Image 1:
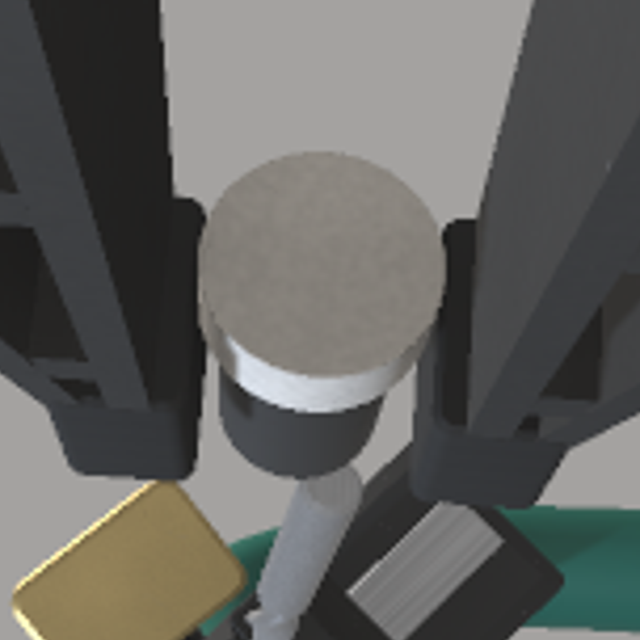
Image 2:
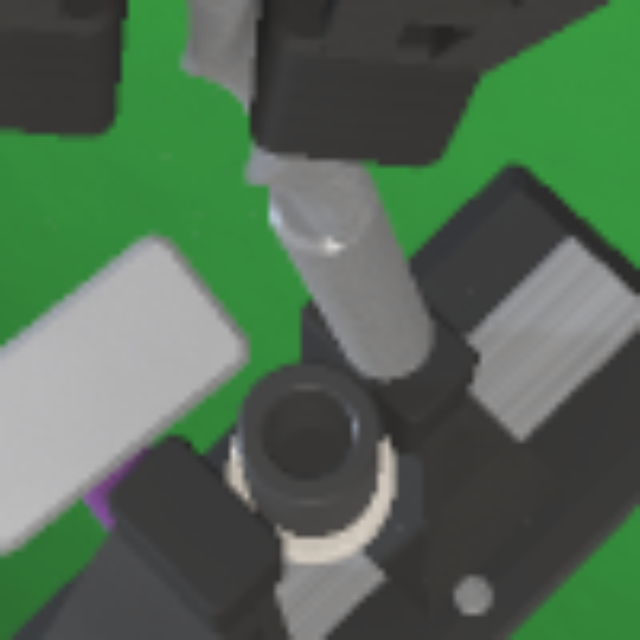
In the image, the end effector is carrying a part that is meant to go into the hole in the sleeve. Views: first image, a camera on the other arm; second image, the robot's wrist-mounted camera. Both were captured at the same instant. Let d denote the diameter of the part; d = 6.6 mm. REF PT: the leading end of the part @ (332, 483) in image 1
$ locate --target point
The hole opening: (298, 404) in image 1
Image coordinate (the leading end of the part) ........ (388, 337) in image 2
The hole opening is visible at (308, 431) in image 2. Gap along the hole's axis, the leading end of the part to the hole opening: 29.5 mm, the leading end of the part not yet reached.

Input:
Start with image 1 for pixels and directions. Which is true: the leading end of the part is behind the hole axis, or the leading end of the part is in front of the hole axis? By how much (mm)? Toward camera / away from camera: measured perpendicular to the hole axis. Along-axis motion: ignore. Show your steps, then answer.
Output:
Leading end at (332, 483), hole at (298, 404)
Gap along the axis ≈ 29.5 mm
Pushed straight in, it lands at (363, 367)
Its miss has a component of 50.4 px away from the viewer
Scale that way ≈ 11.72 px/mm
Offset = 50.4 / 11.72 = 4.3 mm
Answer: 4.3 mm behind
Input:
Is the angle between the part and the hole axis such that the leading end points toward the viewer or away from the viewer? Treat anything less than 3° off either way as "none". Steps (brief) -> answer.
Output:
Leading end at (332, 483)
30 mm back along its center line: (286, 589)
If it were straight, that would be at (310, 562)
The difference has a component of 32.7 px toward the viewer
At about 8.09 px/mm, that's 32.7 / 8.09 = 4.0 mm
Its back end leans asin(4.0 / 30) = 8° that way, so its leading end points away from the viewer
Answer: Away
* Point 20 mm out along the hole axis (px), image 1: (284, 484)
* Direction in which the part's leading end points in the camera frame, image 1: [0.14, -0.37, -0.92]
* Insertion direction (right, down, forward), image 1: [0.04, -0.26, -0.96]
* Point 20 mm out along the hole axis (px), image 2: (305, 379)
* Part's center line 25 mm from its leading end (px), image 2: (336, 231)
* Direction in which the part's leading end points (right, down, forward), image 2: [0.24, 0.32, 0.92]
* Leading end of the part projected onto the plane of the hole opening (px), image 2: (380, 421)
